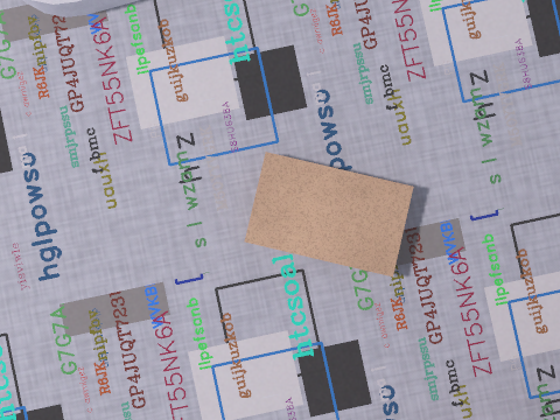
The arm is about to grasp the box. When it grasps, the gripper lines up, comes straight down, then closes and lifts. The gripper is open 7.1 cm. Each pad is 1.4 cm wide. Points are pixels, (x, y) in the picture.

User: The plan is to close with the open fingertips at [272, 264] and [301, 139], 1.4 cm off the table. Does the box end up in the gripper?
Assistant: Yes.
